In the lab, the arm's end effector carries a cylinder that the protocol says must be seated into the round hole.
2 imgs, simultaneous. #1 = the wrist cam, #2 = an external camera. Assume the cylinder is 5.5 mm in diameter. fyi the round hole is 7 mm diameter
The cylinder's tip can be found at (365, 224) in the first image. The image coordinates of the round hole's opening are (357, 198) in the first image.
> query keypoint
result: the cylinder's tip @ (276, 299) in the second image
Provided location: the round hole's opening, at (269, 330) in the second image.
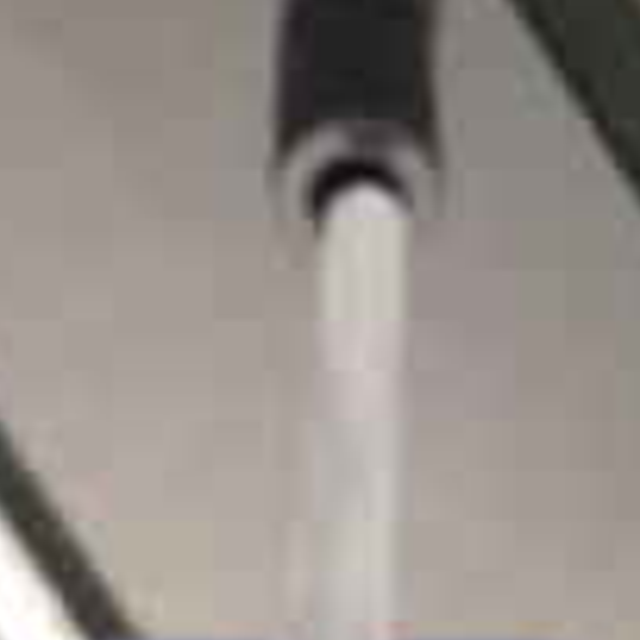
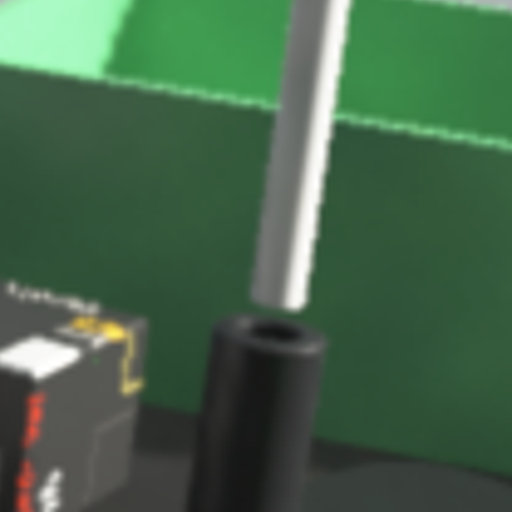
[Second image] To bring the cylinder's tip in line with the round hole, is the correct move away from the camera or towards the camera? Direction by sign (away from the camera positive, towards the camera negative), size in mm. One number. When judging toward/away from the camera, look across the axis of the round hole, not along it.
-0.7
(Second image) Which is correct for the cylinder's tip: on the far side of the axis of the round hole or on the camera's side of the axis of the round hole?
far side
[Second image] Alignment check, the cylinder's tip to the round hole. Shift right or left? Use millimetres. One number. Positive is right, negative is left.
-0.1
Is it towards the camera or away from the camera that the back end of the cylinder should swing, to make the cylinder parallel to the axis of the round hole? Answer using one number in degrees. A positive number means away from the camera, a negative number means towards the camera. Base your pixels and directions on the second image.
2.4
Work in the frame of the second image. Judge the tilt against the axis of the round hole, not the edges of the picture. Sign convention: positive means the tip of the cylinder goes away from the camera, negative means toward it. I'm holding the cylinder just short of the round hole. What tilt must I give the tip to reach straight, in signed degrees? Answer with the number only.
-2.4
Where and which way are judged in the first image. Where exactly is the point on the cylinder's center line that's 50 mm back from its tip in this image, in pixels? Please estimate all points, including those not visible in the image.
(341, 606)
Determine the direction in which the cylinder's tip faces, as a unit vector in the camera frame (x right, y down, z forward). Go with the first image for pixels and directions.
[0.04, -0.45, 0.89]
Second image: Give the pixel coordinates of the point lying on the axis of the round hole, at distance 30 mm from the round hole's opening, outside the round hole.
(313, 55)
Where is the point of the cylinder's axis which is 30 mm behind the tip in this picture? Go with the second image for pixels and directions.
(316, 25)
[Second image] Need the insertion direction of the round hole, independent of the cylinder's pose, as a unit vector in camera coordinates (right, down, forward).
[-0.11, 0.94, 0.33]
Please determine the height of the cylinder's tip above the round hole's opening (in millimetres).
3.3 mm
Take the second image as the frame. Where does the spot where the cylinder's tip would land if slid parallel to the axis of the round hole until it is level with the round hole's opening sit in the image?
(271, 329)
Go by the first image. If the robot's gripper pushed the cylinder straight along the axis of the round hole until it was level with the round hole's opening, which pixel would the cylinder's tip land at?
(365, 203)
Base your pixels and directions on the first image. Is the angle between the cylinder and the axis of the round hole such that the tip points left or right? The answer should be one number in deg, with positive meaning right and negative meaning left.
2.0
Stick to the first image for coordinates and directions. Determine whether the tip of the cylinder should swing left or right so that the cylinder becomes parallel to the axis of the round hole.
left
